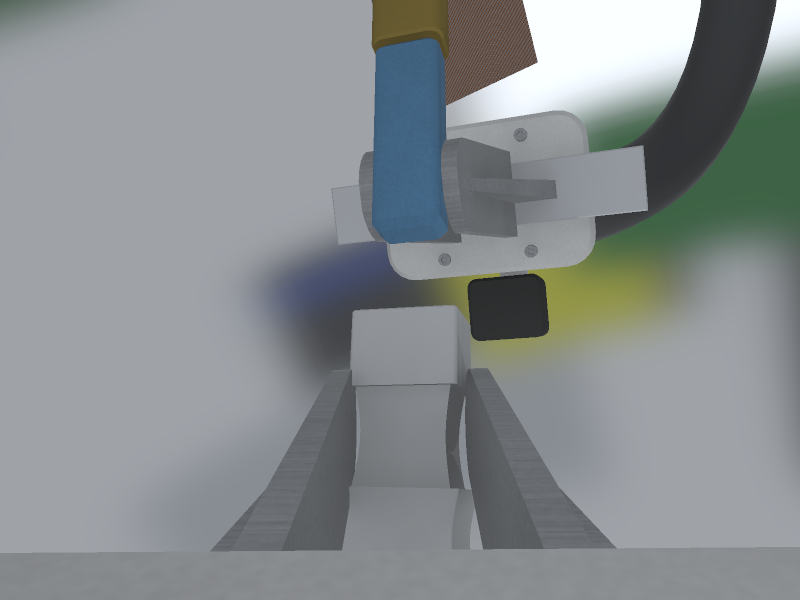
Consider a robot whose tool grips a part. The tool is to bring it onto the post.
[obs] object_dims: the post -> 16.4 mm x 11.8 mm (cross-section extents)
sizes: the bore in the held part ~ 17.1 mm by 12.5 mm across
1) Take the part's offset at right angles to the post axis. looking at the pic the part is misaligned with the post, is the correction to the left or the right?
to the left
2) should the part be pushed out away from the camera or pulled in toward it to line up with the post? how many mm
pushed out away from the camera, 3.8 mm
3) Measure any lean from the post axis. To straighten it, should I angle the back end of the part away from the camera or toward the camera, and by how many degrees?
Toward the camera, 1.7 degrees
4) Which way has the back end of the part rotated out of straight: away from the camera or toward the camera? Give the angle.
Away from the camera, 1.7°
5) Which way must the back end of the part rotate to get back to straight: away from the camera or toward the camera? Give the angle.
Toward the camera, 1.7°
